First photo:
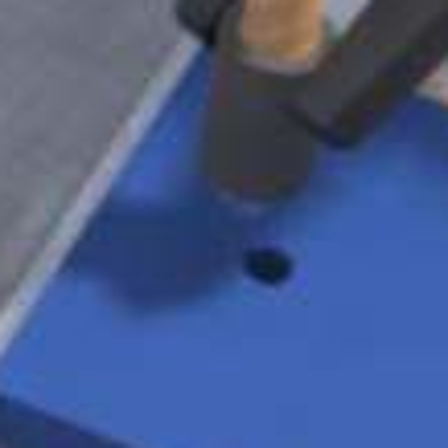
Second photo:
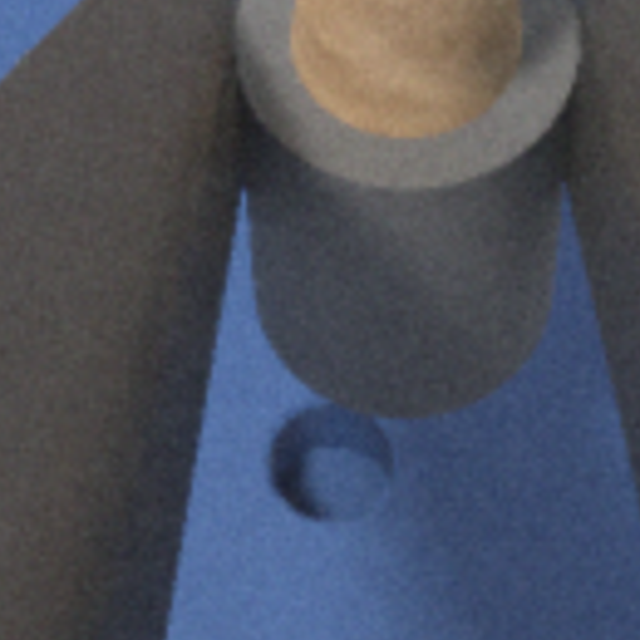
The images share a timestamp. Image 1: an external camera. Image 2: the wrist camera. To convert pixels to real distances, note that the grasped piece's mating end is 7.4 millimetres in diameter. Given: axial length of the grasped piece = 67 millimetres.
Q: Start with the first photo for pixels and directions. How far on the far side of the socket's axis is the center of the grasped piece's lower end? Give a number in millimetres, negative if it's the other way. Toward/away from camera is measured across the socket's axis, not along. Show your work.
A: The first photo: bottom at (246, 196), socket at (267, 264)
The second photo: bottom at (402, 334), socket at (331, 458)
Let g be the gap along the axis, d the offset away from the first photo's camera, and s the offset to the right in the first photo
s ≈ -5.0 mm
In the first photo it looks 9.0 mm out along the axis: 0.72 g + 0.7 d = 9.0
In the second photo it looks 6.9 mm out along the axis: 0.4 g - 0.74 d - 0.54 s = 6.9
Solving: g = 11.8 mm, d = 0.7 mm
Answer: 0.7
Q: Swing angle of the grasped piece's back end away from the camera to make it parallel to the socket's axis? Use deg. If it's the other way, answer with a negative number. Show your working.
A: If it were straight, the grasped piece would be seen about 47° from end-on
It's seen about 47° from end-on
Its back end leans 47 - 47 = 0°
Answer: 0
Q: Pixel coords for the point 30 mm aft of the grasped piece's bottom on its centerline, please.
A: (276, 45)
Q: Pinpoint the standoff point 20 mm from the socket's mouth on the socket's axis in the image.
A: (287, 167)
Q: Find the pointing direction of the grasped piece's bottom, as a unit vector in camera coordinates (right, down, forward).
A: [-0.12, 0.82, 0.55]
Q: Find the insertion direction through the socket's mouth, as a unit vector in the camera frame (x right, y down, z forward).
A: [-0.12, 0.82, 0.55]
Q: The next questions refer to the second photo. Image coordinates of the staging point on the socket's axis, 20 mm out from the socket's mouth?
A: (325, 310)
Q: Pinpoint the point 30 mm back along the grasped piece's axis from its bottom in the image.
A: (406, 64)
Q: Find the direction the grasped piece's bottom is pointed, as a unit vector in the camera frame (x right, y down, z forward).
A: [0.00, 0.60, 0.80]
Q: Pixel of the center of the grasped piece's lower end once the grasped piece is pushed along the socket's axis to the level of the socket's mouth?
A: (401, 419)
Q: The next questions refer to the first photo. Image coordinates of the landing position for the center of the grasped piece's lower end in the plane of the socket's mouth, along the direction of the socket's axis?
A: (235, 254)
